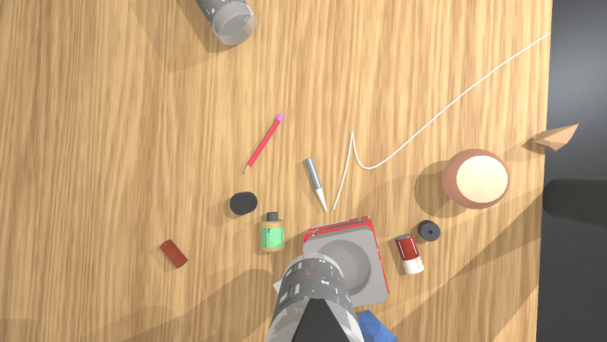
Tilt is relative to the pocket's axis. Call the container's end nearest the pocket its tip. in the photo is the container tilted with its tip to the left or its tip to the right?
left

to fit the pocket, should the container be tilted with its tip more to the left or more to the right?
right

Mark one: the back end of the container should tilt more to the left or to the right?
left

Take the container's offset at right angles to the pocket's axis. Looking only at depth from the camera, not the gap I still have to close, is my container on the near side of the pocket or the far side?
It's on the far side.

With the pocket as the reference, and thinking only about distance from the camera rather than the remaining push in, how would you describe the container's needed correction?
Closer to the camera

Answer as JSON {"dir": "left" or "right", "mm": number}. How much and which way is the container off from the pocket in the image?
{"dir": "left", "mm": 27}

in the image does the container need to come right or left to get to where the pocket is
right

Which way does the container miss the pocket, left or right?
left
